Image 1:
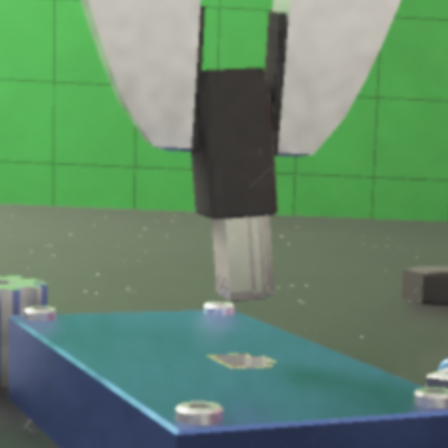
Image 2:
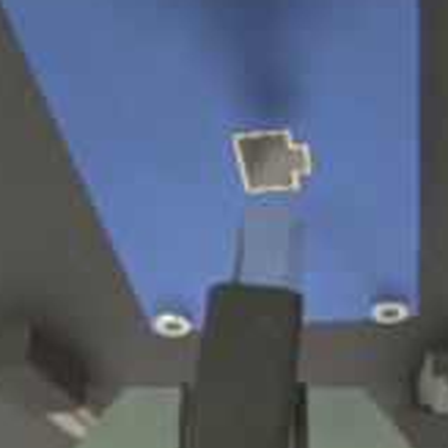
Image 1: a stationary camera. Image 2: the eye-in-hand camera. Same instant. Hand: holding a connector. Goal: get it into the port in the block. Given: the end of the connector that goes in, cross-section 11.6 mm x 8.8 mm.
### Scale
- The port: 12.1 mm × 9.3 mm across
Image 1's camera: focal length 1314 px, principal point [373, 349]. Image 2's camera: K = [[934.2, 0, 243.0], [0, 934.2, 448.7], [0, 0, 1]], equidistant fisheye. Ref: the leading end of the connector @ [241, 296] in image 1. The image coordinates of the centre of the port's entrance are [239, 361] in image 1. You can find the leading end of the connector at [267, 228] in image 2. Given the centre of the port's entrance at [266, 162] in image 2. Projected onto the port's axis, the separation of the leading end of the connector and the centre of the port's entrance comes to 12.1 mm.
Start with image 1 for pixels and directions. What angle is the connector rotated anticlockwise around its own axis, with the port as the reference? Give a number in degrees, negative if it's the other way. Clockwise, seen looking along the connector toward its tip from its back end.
-9
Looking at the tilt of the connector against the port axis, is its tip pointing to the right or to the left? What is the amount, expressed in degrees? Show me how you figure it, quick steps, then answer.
Tip at [241, 296]
30 mm back along its center line: [230, 129]
If it were straight, that would be at [246, 129]
The difference has a component of 16.6 px to the left
At about 5.67 px/mm, that's 16.6 / 5.67 = 2.9 mm
Its back end leans asin(2.9 / 30) = 6° that way, so its tip points to the right
So: right, 6 deg
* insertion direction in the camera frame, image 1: [-0.05, 0.98, 0.17]
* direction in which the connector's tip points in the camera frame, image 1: [0.05, 0.98, 0.20]
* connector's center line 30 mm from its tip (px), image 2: [243, 421]
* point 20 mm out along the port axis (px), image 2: [266, 274]
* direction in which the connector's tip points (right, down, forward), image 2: [0.11, -0.91, 0.40]
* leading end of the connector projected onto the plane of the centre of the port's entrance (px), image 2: [267, 163]
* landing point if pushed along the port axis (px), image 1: [239, 361]
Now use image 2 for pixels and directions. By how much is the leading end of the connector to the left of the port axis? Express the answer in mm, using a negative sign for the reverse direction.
0.0
